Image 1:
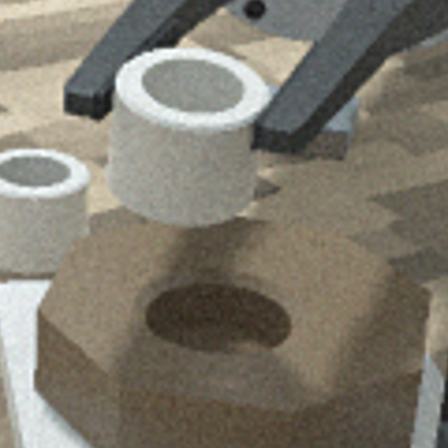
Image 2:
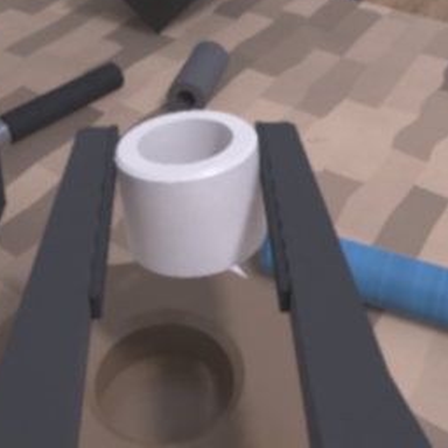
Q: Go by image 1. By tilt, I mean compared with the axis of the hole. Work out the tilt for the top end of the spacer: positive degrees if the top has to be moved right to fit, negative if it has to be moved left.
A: -3°
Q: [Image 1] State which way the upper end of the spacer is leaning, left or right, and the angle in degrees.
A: Right, 3 degrees
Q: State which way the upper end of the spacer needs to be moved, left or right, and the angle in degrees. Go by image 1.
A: Left, 3 degrees
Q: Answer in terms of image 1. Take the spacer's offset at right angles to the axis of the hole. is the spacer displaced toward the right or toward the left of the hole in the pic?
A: toward the left
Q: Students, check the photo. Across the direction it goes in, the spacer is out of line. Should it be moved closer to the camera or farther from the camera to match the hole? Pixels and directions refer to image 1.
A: Farther
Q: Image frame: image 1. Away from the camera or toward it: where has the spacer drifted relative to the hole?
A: Toward it
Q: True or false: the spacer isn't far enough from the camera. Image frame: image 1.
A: True
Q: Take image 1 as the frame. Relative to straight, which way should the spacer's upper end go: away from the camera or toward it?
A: Its upper end should go away from the camera.
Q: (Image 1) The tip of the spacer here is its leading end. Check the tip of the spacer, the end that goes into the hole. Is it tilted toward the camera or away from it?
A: Away from it
